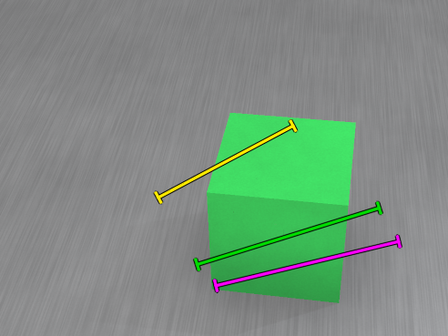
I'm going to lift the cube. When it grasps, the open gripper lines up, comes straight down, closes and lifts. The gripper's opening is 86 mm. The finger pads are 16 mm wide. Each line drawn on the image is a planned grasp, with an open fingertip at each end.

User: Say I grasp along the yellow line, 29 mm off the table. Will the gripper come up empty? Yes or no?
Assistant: Yes
